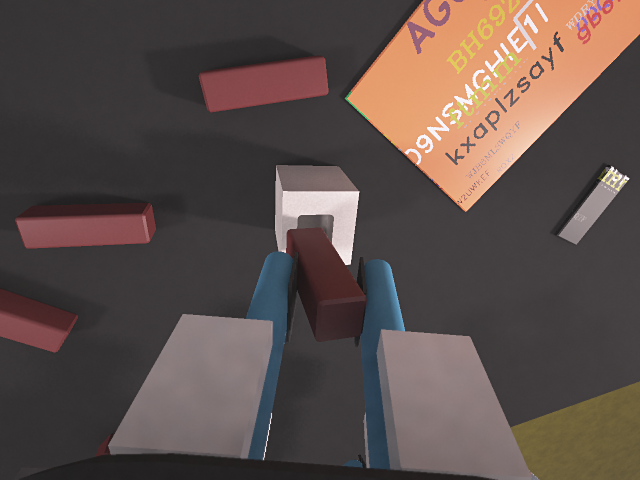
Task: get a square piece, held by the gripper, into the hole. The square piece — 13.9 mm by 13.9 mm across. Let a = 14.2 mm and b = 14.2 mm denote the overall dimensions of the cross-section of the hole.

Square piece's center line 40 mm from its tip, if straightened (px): (323, 309)
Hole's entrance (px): (315, 231)
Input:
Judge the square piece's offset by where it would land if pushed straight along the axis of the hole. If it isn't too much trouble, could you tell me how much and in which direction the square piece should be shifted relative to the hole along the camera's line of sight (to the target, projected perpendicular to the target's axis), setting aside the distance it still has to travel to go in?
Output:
1 mm toward the camera
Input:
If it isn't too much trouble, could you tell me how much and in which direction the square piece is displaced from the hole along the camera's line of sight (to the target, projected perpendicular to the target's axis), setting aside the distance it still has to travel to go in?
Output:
1 mm away from the camera
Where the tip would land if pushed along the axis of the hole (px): (302, 238)
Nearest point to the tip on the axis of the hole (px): (317, 236)
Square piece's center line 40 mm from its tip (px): (335, 307)
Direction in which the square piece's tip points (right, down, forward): [-0.27, -0.43, 0.86]
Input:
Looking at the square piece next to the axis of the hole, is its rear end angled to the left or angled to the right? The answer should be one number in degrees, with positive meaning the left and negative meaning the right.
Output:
-5
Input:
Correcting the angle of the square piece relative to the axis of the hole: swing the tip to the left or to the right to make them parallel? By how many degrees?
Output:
Right, 5°
